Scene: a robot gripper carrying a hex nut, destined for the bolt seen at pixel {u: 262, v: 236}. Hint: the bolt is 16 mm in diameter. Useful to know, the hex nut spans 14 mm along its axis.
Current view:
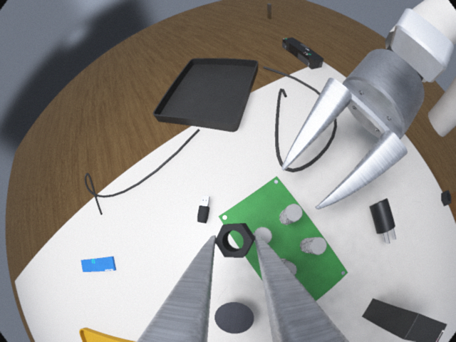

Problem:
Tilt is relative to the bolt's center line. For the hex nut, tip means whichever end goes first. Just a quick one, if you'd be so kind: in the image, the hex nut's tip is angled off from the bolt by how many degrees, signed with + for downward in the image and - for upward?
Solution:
-8°

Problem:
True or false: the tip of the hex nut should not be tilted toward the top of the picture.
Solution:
True

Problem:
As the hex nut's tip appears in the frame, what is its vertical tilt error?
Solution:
Tip tilted up

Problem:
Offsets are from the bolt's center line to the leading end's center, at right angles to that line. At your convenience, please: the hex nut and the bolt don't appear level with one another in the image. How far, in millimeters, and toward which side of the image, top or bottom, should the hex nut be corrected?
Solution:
Toward the top, 1.6 mm

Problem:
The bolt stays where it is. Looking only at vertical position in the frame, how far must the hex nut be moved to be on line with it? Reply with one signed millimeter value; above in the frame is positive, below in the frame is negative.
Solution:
+1.6 mm

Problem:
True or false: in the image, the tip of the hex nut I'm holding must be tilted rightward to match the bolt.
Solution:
False

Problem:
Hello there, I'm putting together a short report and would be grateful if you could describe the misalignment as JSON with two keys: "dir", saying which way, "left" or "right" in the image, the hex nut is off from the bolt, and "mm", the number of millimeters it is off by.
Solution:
{"dir": "left", "mm": 20.4}
